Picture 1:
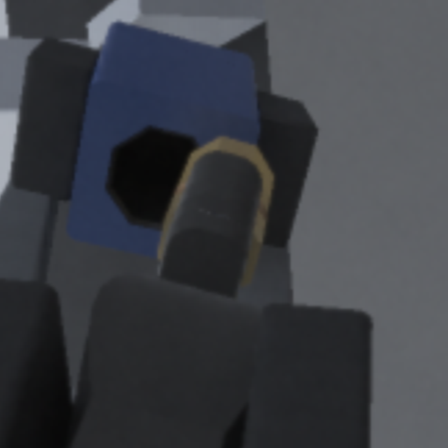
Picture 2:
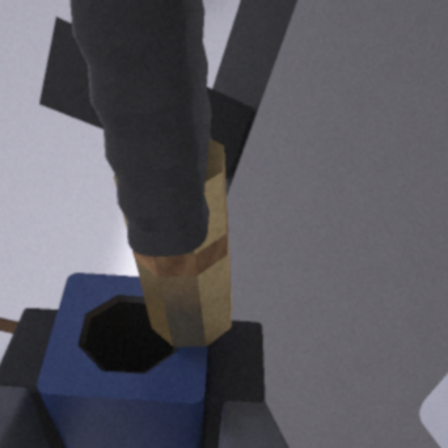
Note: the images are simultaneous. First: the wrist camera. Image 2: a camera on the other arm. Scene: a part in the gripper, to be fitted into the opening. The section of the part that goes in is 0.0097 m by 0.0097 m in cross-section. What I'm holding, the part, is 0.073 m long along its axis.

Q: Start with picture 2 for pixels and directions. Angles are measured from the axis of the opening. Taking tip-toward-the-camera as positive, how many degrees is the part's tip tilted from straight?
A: 2.1 degrees
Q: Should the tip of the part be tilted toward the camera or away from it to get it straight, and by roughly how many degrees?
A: Away from the camera, 2.1°
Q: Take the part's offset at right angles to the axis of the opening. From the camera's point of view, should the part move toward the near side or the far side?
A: Toward the near side.
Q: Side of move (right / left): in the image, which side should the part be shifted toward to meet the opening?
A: Left
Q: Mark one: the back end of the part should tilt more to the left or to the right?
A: right
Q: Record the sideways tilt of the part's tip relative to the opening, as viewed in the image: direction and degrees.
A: Right, 6.4°
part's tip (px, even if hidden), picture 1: (229, 179)
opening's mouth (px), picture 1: (160, 181)
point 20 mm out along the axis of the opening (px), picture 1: (152, 258)
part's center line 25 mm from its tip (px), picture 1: (203, 268)
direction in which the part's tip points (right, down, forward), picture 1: [0.06, -0.54, 0.84]
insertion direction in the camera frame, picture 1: [-0.05, -0.58, 0.81]
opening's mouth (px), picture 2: (130, 332)
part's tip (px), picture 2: (192, 317)
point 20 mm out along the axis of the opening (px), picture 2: (109, 190)
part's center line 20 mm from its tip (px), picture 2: (170, 169)
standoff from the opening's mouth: 0.7 mm
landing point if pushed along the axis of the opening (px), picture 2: (192, 321)
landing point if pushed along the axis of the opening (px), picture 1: (229, 177)
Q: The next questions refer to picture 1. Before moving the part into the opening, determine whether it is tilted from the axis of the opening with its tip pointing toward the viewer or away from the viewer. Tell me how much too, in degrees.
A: 2.3 degrees away
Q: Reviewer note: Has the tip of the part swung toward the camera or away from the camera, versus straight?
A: The tip has swung 2.3° away from the camera.
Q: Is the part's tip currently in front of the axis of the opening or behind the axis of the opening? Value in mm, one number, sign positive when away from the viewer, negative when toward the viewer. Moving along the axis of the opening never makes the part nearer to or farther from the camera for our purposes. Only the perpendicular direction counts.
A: -0.9
